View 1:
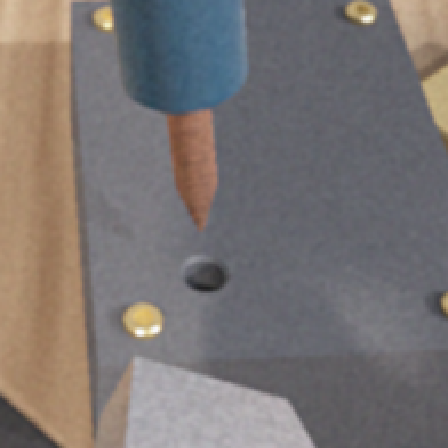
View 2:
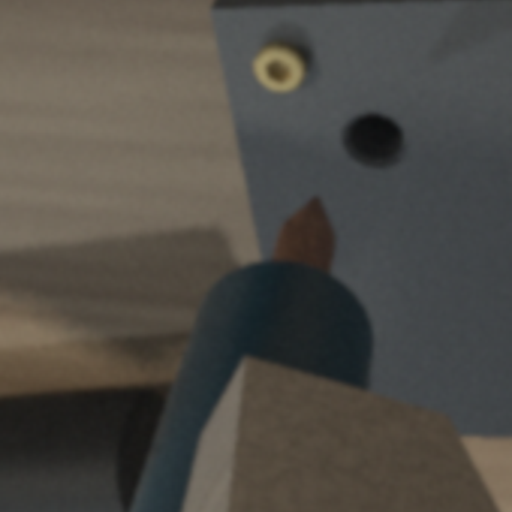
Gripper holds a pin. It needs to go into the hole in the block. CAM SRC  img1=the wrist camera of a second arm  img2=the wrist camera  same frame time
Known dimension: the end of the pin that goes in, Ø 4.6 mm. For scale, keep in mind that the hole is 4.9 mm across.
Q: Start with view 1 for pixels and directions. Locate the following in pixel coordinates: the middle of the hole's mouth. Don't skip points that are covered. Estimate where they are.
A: (204, 273)
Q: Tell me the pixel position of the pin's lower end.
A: (200, 228)
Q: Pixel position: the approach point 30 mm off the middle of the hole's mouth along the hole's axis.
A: (228, 86)
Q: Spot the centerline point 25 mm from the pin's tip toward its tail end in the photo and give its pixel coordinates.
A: (180, 43)
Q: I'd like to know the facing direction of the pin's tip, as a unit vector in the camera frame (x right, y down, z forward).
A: [0.12, 0.74, 0.66]
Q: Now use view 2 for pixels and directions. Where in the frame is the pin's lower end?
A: (316, 199)
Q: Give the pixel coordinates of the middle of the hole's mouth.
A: (375, 140)
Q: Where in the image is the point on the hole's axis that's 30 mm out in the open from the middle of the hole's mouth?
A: (306, 368)
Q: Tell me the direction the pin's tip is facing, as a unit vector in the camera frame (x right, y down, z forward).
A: [0.14, -0.41, 0.90]
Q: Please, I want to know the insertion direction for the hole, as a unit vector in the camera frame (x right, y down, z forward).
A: [0.23, -0.54, 0.81]
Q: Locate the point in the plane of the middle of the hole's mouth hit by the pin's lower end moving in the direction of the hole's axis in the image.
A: (341, 124)
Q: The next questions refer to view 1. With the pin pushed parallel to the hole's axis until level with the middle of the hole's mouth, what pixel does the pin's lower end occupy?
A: (193, 292)
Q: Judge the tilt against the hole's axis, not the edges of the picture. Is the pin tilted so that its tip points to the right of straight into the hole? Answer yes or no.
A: yes
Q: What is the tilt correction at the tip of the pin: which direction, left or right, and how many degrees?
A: Left, 9°
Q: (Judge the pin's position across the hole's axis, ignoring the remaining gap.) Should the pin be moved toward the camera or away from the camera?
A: away from the camera
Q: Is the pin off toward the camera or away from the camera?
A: toward the camera
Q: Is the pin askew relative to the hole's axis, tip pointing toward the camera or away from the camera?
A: toward
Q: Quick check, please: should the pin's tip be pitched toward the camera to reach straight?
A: No
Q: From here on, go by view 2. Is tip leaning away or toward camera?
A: away
